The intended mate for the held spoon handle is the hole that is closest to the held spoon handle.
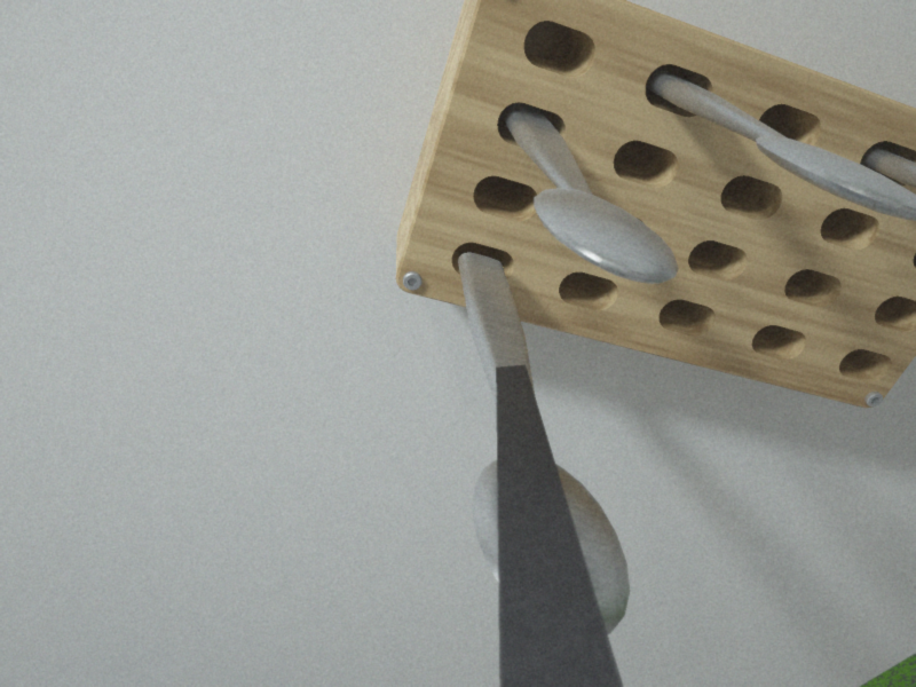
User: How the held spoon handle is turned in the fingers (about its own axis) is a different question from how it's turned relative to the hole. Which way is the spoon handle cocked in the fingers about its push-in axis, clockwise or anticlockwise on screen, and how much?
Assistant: clockwise, 23°
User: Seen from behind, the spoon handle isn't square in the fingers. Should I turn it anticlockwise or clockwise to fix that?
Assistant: anticlockwise
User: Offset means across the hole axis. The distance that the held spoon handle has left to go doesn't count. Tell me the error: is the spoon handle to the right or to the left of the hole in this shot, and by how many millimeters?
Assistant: To the left, 1 millimeter
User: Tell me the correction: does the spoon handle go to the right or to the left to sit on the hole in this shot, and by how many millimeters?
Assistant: To the right, 1 millimeter
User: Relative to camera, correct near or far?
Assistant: Far
